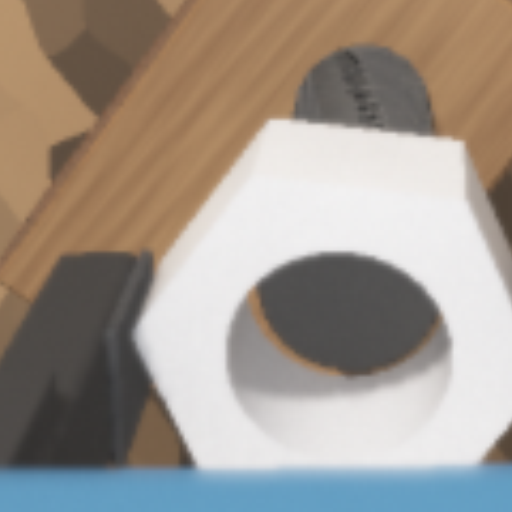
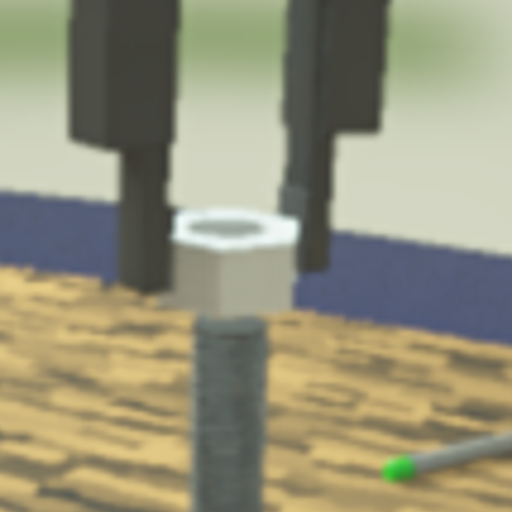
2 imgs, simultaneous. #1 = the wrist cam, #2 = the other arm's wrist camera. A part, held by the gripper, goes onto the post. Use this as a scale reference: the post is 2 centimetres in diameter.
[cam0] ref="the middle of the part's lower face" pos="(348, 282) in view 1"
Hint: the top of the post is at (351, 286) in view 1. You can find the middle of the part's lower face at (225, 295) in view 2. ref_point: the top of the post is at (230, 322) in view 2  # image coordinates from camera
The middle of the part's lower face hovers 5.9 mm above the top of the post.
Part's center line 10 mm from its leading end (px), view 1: (343, 325)
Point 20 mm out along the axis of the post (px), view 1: (345, 365)
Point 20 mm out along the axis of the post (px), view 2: (233, 240)
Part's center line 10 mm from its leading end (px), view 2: (226, 256)
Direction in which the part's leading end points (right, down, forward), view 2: [-0.07, 0.89, 0.45]
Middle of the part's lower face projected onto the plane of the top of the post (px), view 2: (224, 319)
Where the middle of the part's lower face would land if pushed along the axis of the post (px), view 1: (349, 262)

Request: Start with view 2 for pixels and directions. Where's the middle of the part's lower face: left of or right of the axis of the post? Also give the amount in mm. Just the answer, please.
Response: Left, 1 mm

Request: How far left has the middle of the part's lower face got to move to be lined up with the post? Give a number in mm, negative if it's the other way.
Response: -1

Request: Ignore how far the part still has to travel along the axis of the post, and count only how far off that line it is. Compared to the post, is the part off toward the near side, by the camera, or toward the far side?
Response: Toward the far side, 2 mm.

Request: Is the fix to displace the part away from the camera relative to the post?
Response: No

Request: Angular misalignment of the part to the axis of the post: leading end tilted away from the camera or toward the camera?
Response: Away

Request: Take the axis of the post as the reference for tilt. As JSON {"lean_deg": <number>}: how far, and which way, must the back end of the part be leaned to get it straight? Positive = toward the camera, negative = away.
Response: {"lean_deg": -2.5}

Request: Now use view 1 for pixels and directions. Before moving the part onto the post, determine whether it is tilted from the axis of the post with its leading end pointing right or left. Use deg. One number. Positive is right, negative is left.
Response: 1.1
